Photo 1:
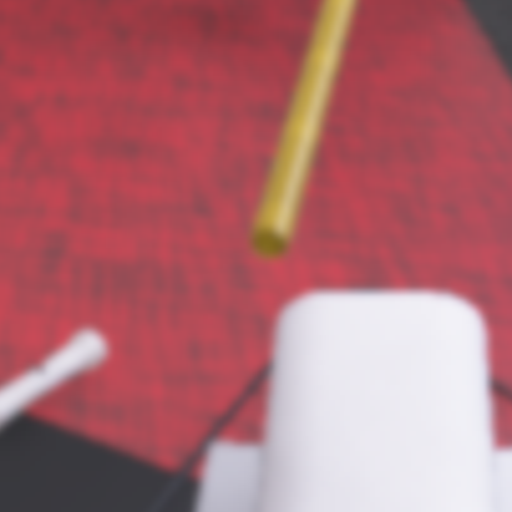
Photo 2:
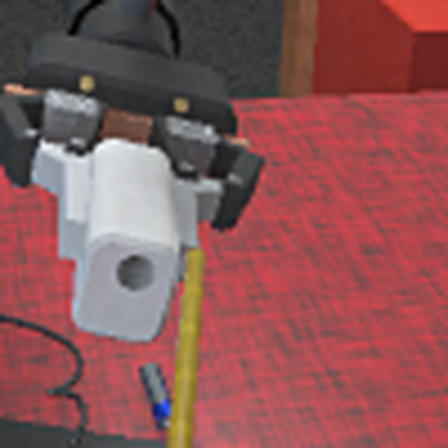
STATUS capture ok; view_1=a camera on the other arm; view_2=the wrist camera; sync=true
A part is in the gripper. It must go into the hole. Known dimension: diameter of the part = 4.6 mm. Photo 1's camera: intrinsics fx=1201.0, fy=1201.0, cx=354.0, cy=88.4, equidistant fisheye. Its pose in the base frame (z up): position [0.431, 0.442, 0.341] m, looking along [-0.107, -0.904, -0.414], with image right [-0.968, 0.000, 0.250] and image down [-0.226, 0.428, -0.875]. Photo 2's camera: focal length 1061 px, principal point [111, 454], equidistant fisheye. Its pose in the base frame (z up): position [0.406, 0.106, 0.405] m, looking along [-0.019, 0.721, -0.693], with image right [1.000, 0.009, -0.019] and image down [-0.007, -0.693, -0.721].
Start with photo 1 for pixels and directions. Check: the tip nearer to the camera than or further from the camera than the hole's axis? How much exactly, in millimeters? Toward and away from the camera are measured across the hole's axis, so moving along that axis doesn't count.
Nearer, 9.3 mm
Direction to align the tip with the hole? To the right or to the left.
Right
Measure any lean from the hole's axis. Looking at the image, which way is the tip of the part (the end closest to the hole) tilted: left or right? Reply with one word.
left
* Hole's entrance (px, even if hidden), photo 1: [371, 337]
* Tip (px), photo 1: [269, 243]
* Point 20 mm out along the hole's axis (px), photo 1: [374, 231]
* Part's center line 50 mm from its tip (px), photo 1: [329, 36]
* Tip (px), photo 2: [195, 256]
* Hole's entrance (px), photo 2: [135, 273]
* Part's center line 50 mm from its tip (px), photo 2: [187, 360]
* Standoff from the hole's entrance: 5.1 mm
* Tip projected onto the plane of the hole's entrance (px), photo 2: [194, 248]
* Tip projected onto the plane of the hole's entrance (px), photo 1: [265, 272]
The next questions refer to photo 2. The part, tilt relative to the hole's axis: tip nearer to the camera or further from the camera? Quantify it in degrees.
Further, 1°
